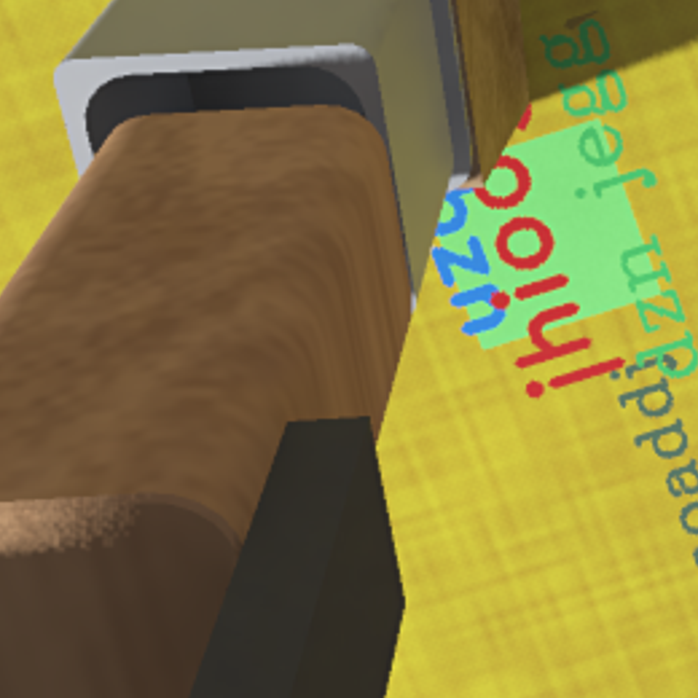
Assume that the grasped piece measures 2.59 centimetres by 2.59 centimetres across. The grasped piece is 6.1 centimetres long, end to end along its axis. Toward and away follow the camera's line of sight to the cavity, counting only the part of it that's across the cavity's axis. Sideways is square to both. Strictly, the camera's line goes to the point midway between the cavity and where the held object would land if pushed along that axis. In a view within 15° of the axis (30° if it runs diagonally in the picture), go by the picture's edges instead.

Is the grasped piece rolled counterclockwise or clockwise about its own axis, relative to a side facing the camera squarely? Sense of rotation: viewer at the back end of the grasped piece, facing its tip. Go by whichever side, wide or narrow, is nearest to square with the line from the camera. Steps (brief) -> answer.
Across its tip, its midline runs from (130, 241) to (396, 225)
Square to the camera, that would run from (133, 178) to (387, 286)
So it's rolled about 31° counterclockwise
=> Counterclockwise
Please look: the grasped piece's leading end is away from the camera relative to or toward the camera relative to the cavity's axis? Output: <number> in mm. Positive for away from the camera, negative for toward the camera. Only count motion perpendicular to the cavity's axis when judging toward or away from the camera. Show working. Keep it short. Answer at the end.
Tip at (263, 233), cavity at (242, 195)
Gap along the axis ≈ 8.7 mm
Pushed straight in, it lands at (281, 193)
Its miss has a component of 18.2 px toward the camera
Scale that way ≈ 8.85 px/mm
Offset = 18.2 / 8.85 = 2.1 mm
=> -2.1
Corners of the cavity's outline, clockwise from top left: (72, 77), (356, 62), (398, 304), (136, 320)
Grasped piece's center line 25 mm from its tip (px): (200, 372)
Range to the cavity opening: 18.6 cm
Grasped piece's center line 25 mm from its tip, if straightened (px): (200, 372)
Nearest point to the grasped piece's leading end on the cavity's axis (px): (222, 236)
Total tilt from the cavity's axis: 0 deg
